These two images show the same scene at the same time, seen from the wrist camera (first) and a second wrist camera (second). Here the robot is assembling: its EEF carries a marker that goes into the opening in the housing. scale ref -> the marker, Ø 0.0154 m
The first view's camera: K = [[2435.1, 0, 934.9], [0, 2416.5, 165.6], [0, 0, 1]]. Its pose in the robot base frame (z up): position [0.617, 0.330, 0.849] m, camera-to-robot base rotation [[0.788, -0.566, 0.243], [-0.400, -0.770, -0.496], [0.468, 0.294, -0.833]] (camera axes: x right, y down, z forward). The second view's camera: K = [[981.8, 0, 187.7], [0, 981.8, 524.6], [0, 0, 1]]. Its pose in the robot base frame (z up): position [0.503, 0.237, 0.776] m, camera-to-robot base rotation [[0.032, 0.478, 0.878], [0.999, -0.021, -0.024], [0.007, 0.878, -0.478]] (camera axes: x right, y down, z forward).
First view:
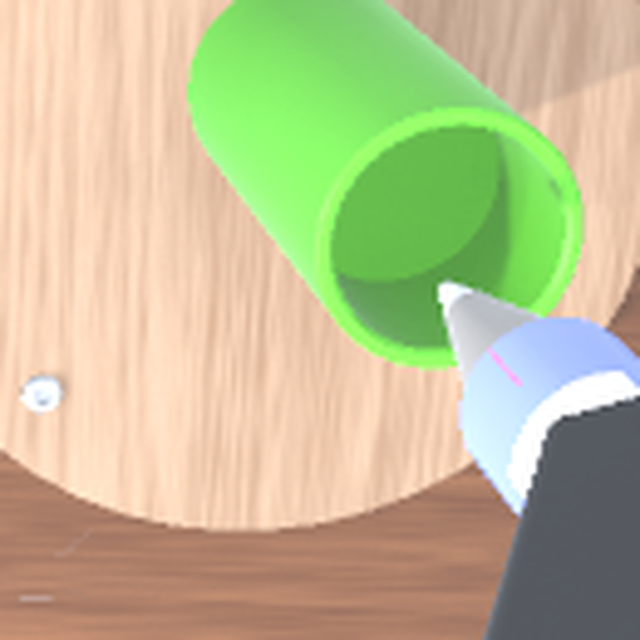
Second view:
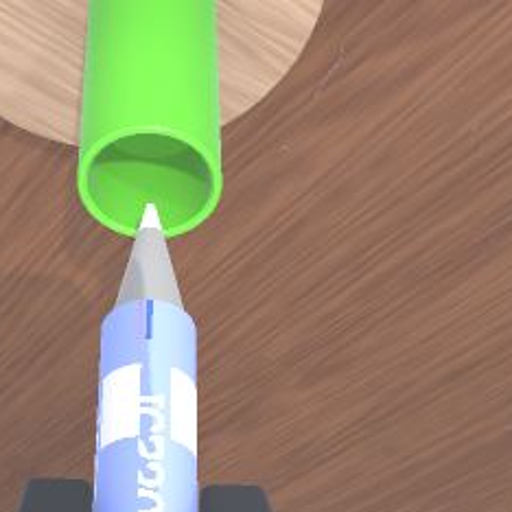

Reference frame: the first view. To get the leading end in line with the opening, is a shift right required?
Yes
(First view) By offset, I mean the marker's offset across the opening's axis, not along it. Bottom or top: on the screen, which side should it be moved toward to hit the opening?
top
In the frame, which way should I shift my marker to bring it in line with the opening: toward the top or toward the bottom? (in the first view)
top
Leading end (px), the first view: (447, 289)
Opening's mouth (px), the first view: (453, 241)
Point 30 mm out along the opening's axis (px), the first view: (559, 351)
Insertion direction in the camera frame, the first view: [-0.47, -0.29, 0.83]
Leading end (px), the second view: (150, 206)
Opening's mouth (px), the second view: (149, 187)
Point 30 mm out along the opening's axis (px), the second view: (147, 312)
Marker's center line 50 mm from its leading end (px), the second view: (146, 442)
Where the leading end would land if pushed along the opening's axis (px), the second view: (151, 171)
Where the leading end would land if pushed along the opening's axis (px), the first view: (419, 258)
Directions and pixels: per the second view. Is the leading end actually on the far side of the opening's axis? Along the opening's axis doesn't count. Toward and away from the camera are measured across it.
No
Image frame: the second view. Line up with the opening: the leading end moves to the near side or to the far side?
Far side
